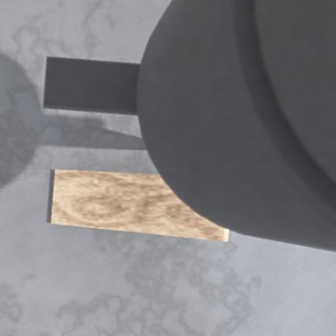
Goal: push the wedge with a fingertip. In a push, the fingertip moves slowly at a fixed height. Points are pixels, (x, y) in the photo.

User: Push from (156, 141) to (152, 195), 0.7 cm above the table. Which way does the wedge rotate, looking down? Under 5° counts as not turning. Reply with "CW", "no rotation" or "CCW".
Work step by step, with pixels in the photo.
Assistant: In the photo, it goes mostly down.
The center of mass is at (154, 204).
The push's line passes through the center of mass.
Pushing down, through the center of mass, slides it with almost no turn.
Answer: no rotation
